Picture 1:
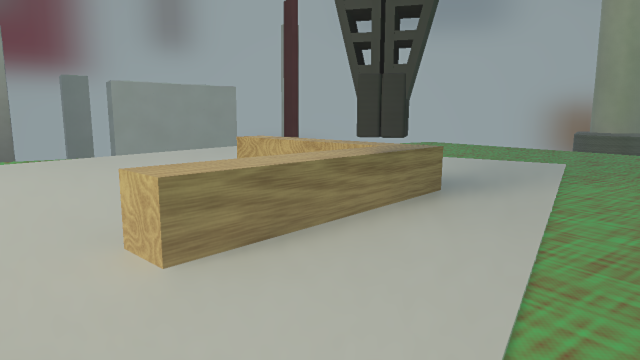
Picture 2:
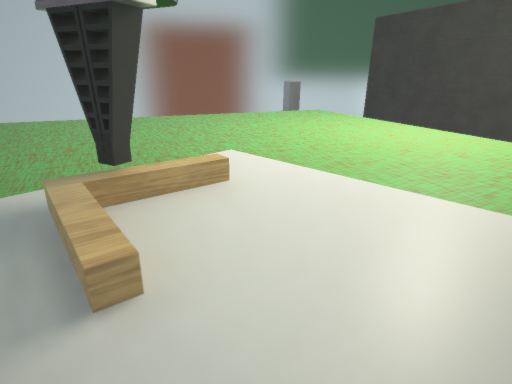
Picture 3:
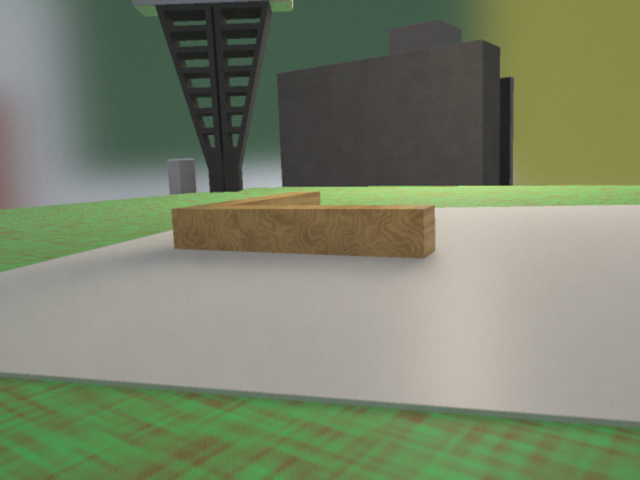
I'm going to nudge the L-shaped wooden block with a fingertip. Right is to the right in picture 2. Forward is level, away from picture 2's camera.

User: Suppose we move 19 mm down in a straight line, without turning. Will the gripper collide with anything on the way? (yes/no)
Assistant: yes
